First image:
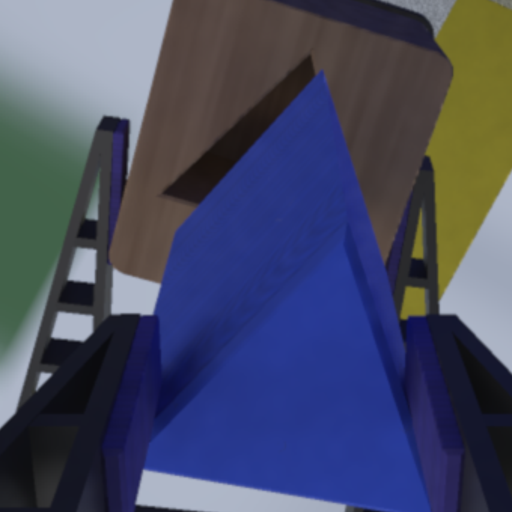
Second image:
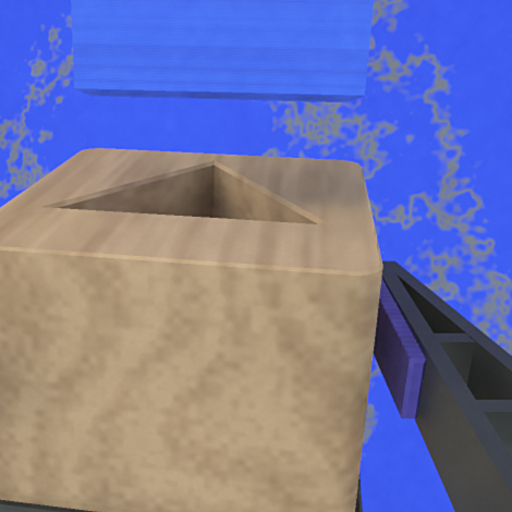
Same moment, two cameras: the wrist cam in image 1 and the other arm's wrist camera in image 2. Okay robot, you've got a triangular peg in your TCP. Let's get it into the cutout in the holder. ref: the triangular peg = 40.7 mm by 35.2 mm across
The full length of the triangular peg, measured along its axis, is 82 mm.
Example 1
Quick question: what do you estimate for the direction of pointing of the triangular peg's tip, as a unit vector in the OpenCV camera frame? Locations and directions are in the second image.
[-0.01, 0.93, 0.36]
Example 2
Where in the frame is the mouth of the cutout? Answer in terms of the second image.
(194,193)
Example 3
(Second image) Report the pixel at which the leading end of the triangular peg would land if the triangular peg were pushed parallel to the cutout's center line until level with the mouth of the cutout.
(217,192)
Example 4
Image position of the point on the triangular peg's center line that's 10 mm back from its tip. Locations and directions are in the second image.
(222,21)
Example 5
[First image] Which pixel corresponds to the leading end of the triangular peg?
(294,191)
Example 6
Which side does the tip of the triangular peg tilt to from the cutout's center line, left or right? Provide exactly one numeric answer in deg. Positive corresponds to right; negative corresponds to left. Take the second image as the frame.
0
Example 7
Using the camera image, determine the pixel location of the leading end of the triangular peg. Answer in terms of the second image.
(220,89)
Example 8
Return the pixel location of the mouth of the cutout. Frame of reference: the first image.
(275,168)
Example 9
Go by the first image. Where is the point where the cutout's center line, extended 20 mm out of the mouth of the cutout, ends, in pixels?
(274,200)
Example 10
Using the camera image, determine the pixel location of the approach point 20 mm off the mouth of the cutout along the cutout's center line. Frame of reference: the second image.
(197,66)
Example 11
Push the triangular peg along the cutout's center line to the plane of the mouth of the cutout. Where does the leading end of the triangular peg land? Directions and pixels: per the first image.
(293,166)
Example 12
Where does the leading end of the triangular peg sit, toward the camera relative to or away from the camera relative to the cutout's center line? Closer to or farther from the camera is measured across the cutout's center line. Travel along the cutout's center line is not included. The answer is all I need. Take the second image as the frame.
away
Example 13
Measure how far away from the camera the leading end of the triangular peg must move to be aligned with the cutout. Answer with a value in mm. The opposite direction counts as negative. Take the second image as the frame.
-1.1
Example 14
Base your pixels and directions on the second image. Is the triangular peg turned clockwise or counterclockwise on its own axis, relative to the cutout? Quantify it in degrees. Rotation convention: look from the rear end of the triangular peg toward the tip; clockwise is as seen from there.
counterclockwise, 5 deg
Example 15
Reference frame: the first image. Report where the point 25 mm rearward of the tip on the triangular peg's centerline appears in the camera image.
(296,238)
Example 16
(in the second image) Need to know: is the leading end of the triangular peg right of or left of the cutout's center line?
right
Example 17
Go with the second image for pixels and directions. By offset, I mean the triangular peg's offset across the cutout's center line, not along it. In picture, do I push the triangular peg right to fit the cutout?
No
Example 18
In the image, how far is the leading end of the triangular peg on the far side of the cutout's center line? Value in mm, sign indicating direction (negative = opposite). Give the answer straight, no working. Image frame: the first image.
-0.5
